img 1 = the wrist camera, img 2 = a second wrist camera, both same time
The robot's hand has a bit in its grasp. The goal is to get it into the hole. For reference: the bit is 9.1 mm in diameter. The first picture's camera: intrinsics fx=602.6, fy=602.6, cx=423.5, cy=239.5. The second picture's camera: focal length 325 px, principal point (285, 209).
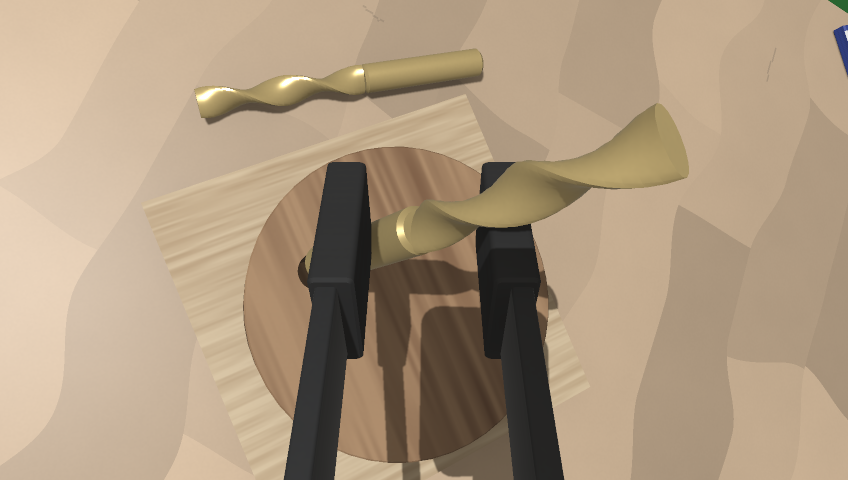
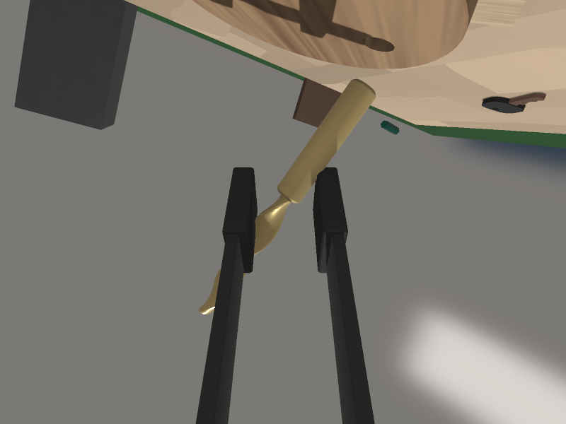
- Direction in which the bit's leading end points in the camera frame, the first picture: [-0.57, 0.18, 0.80]
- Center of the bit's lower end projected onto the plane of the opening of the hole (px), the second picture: (378, 45)
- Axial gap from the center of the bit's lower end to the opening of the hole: 11.9 mm
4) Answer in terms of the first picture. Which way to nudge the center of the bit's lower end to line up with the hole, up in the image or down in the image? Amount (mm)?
Down, 0.5 mm
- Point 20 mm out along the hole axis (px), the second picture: (355, 112)
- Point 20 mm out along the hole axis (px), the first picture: (328, 262)
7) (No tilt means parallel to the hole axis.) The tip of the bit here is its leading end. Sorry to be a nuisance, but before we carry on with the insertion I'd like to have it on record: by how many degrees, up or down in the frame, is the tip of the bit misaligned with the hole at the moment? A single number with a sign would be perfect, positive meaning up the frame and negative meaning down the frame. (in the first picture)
-3.7°
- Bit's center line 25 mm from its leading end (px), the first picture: (375, 245)
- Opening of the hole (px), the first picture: (317, 271)
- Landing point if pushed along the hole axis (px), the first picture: (315, 268)
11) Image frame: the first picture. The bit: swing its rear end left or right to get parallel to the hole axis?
Left
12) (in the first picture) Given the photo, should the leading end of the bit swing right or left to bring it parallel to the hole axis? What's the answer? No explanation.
Right
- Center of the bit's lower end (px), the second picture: (365, 86)
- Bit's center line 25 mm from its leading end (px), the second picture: (316, 155)
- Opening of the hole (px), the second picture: (378, 44)
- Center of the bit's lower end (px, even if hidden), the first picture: (321, 264)
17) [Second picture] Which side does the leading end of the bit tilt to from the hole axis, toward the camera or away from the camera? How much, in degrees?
Toward, 0.8°
